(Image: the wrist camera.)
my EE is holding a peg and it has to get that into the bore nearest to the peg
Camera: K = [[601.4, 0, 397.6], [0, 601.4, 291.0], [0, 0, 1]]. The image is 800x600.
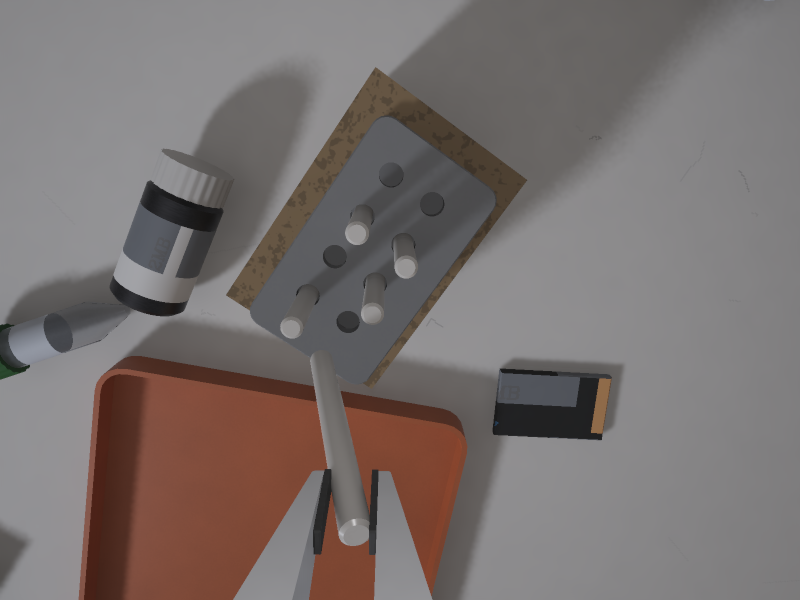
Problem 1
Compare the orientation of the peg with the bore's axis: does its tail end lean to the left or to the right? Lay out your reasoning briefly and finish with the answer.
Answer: Tip at [321, 358]
50 mm back along its center line: [349, 501]
If it were straight, that would be at [287, 470]
The difference has a component of 68.6 px to the right
At about 6.15 px/mm, that's 68.6 / 6.15 = 11.2 mm
Its tail end leans asin(11.2 / 50) = 13° that way, so its tip points to the left
Final answer: Right
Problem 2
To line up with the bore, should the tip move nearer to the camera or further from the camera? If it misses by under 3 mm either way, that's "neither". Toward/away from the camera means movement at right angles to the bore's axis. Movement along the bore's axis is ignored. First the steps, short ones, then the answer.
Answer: Tip at [321, 358], bore at [348, 322]
Gap along the axis ≈ 27.3 mm
Pushed straight in, it lands at [331, 324]
Its miss has a component of 6.4 px further from the camera
Scale that way ≈ 3.35 px/mm
Offset = 6.4 / 3.35 = 1.9 mm
Final answer: neither
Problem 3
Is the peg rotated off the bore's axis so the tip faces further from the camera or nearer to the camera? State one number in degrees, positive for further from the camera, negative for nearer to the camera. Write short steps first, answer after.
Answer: Tip at [321, 358]
50 mm back along its center line: [349, 501]
If it were straight, that would be at [287, 470]
The difference has a component of 20.8 px further from the camera
At about 5.47 px/mm, that's 20.8 / 5.47 = 3.8 mm
Its tail end leans asin(3.8 / 50) = 4° that way, so its tip points nearer to the camera
Final answer: -4
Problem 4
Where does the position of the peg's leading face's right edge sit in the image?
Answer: [329, 359]
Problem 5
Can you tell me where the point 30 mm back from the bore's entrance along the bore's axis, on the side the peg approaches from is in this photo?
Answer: [339, 360]
